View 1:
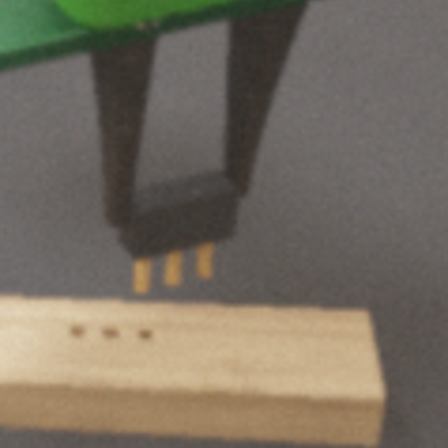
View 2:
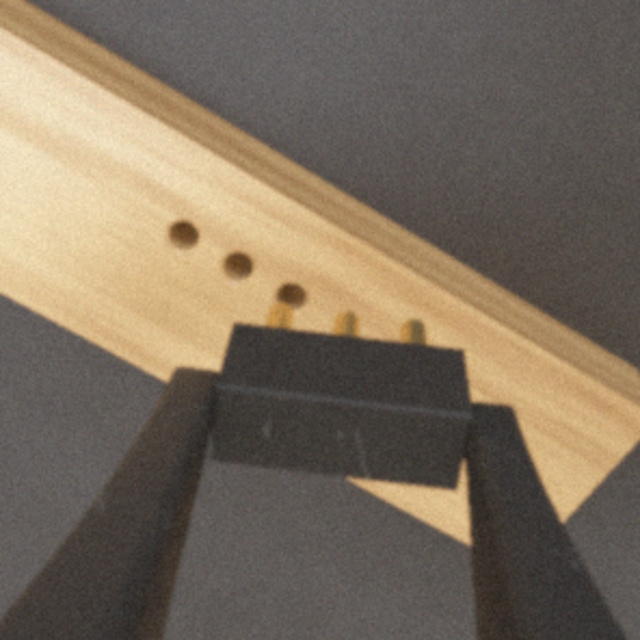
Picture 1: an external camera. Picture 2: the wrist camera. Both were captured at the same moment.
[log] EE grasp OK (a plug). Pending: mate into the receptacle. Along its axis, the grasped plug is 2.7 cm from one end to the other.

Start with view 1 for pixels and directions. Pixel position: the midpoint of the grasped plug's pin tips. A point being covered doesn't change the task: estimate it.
[171, 281]
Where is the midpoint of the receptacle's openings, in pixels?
[111, 332]
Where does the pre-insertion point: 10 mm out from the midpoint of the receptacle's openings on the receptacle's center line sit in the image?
[113, 299]
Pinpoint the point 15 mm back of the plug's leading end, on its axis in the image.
[176, 230]
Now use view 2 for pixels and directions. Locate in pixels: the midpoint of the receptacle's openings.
[237, 268]
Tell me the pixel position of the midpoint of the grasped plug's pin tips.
[347, 322]
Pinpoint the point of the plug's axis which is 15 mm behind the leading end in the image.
[342, 382]
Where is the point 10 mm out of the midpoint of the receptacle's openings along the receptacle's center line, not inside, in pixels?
[228, 300]
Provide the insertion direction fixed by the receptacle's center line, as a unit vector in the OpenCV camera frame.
[0.08, -0.52, 0.85]
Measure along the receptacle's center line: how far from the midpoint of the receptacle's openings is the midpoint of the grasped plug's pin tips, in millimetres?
12 mm
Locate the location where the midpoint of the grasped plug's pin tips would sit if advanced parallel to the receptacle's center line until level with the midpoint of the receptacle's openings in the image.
[349, 284]
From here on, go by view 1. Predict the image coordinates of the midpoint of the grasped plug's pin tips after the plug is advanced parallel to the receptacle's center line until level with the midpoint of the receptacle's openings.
[168, 319]
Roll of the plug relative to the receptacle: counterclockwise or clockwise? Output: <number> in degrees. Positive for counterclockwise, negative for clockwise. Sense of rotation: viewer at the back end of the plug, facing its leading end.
25.0
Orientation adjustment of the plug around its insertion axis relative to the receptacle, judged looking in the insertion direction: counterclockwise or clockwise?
clockwise
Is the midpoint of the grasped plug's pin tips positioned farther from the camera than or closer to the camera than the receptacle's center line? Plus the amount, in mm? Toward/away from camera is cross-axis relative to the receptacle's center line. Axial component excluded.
7 mm farther
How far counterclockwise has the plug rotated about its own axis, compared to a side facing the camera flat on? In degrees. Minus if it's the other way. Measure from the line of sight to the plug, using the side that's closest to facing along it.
30.9
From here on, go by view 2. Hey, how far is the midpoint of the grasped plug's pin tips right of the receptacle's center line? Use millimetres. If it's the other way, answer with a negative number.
15
